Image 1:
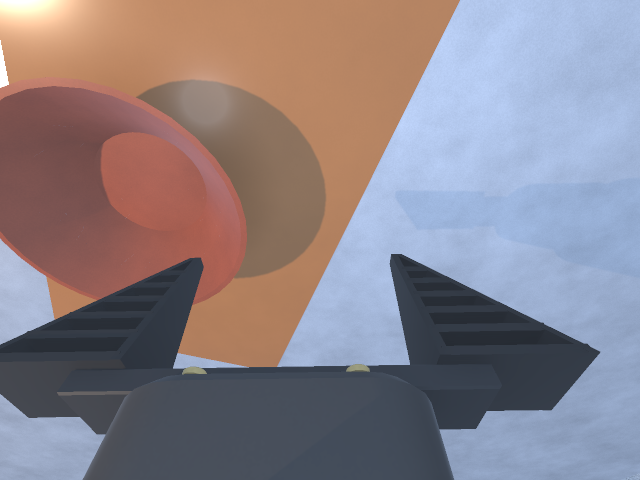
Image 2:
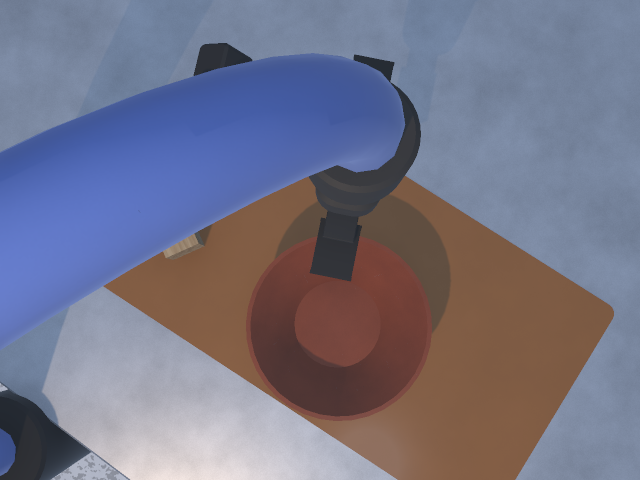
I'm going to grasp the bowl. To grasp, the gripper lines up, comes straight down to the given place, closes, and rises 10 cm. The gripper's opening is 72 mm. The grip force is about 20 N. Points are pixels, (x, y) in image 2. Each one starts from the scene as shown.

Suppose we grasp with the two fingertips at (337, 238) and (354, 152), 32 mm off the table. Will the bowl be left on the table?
Yes.

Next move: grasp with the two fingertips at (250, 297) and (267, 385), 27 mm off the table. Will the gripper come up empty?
Yes

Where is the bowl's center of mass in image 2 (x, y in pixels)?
(338, 324)
